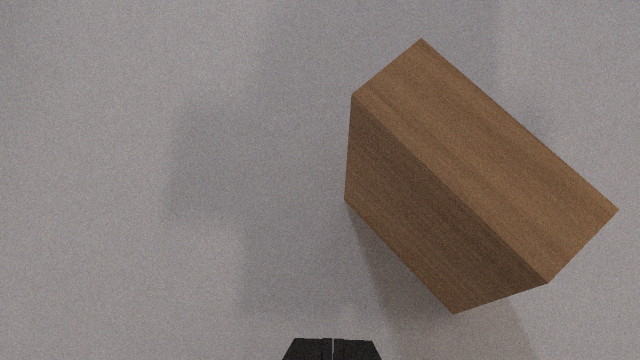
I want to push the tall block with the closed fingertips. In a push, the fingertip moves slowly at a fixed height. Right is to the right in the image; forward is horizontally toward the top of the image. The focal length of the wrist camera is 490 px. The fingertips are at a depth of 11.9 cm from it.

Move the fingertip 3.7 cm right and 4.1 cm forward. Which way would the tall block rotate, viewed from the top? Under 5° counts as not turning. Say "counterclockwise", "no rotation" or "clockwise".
counterclockwise

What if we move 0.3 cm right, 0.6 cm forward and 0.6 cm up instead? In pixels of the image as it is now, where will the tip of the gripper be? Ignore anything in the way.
(346, 328)

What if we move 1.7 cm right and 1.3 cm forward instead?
(398, 299)
